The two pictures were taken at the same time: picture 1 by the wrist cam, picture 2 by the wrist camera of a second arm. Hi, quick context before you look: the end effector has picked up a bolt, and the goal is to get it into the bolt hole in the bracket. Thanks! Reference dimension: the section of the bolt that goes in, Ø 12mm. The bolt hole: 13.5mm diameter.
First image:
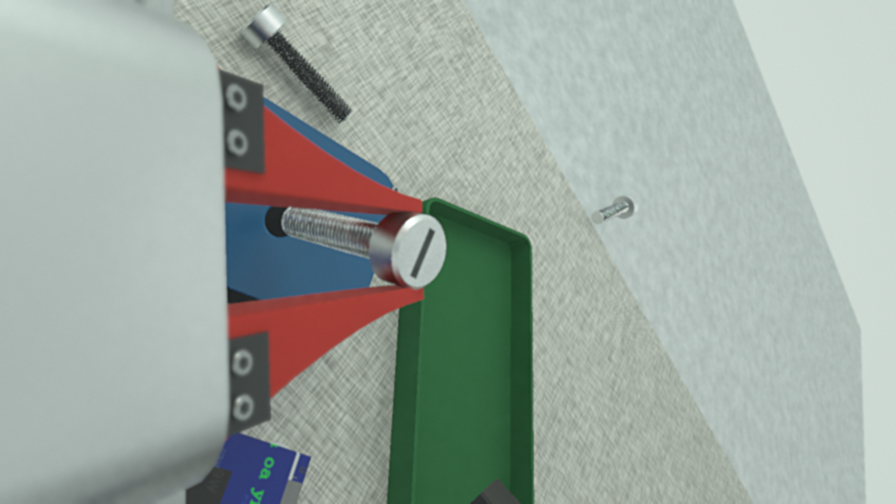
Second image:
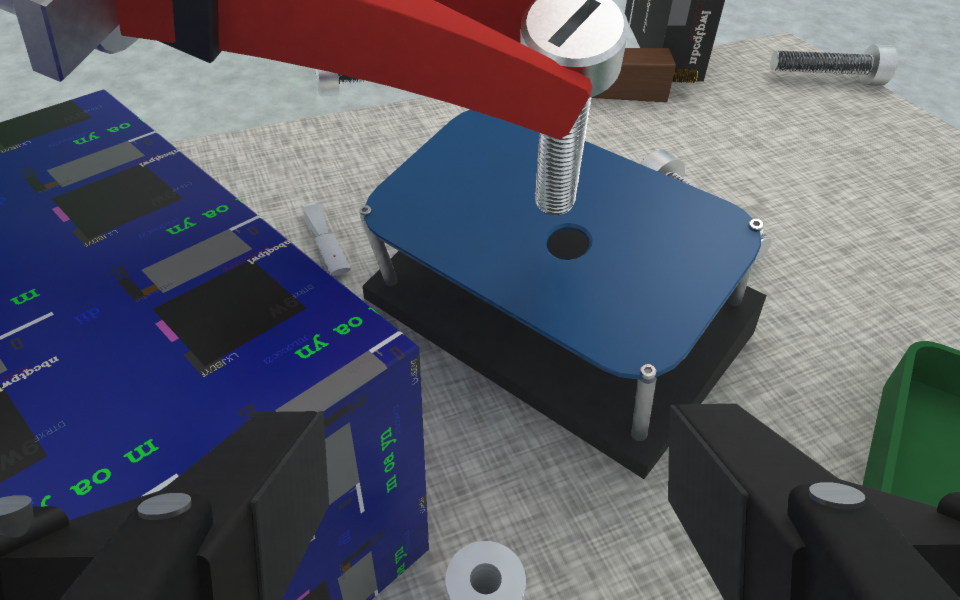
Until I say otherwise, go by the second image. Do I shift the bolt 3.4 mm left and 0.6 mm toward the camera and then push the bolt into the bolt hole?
Not yet. That move goes the wrong way. Swing the bolt's tail end 5° left and 10° away from the camera, pivoting on its tip. Move the bolt 3.4 mm right and 0.6 mm toward the camera. Then slide it straight in.
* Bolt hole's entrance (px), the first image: (281, 221)
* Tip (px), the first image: (294, 220)
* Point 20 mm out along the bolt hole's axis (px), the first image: (304, 220)
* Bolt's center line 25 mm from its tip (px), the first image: (335, 231)
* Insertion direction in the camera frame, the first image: [-0.66, -0.03, 0.75]
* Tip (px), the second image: (554, 200)
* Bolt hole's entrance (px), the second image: (567, 241)
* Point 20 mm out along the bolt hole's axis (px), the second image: (566, 197)
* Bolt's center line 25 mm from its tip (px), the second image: (560, 147)
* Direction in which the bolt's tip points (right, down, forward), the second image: [0.03, 0.43, 0.90]
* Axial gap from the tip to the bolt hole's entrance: 18.6 mm
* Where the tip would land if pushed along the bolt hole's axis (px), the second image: (557, 240)
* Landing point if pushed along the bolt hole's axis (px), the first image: (273, 221)
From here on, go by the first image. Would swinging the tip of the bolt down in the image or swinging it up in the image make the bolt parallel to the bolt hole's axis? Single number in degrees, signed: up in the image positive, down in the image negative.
-9
